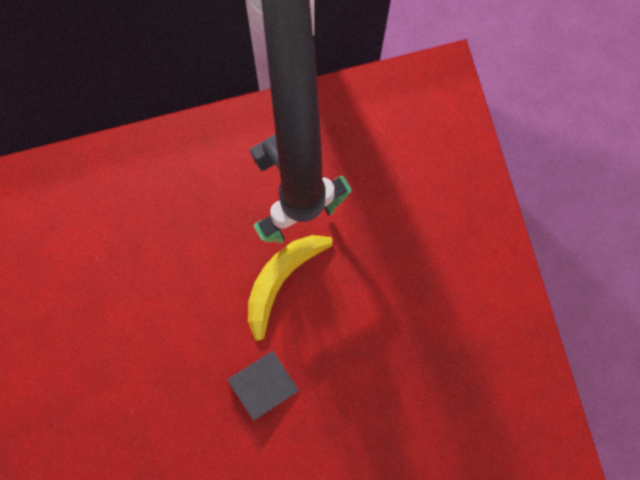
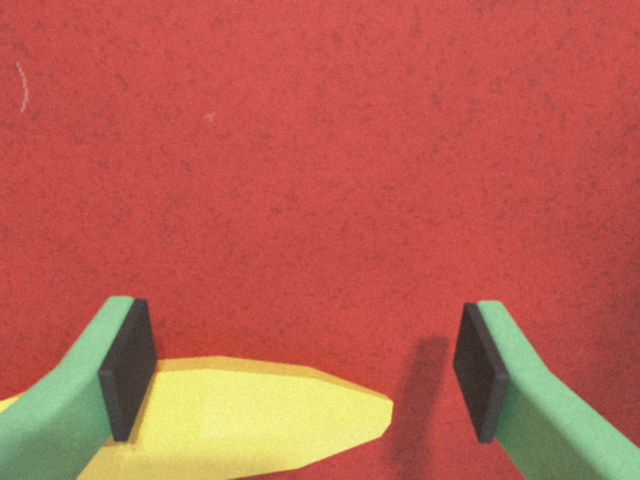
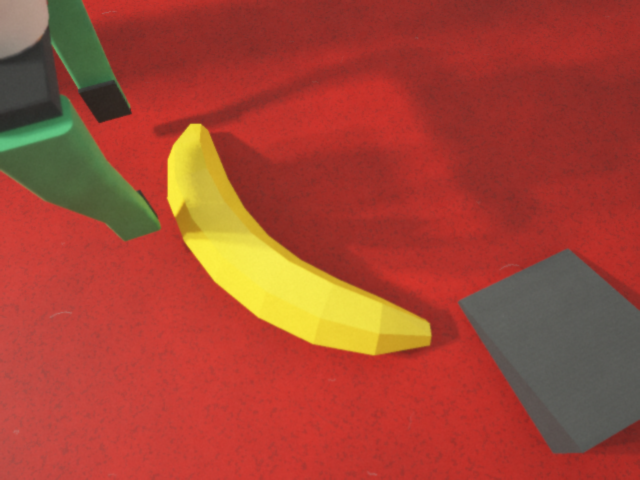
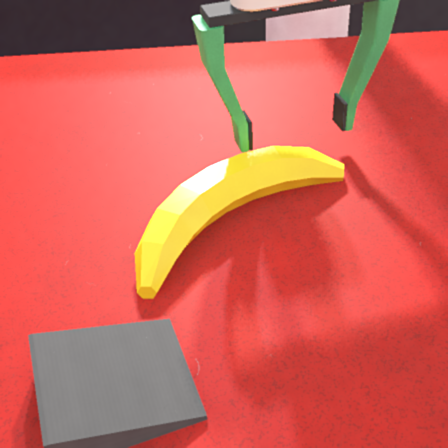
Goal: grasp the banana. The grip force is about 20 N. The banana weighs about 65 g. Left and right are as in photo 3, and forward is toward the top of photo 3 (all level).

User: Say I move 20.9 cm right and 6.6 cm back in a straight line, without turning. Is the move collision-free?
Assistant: No.
